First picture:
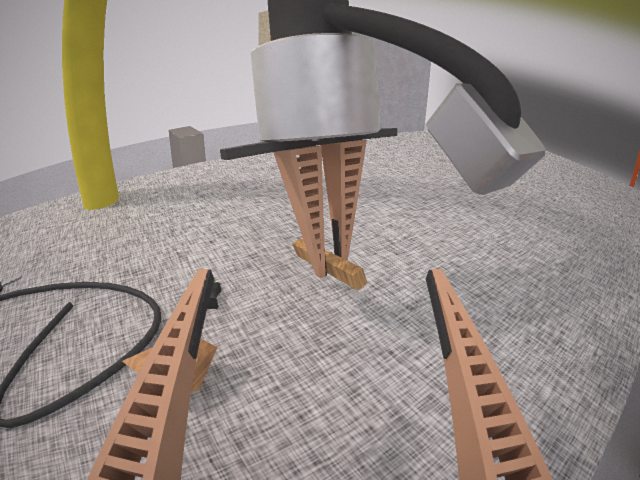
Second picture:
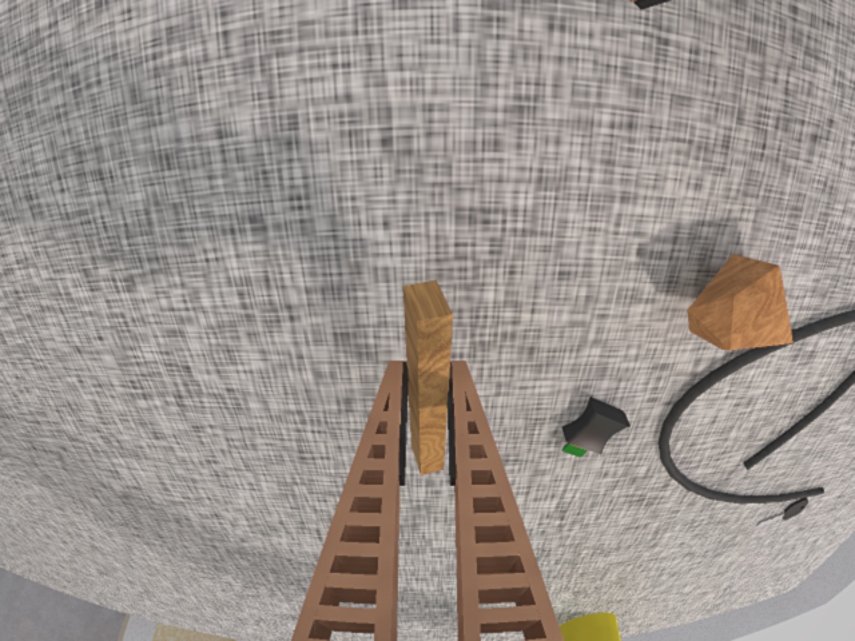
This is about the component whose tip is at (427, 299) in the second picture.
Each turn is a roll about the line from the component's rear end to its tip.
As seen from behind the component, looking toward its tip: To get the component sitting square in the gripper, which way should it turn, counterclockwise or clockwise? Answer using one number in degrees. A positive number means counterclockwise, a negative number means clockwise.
17
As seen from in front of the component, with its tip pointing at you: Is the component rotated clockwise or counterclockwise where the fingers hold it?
Counterclockwise
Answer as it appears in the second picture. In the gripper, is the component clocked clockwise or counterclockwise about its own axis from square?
Counterclockwise
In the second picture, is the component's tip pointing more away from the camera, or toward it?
Toward
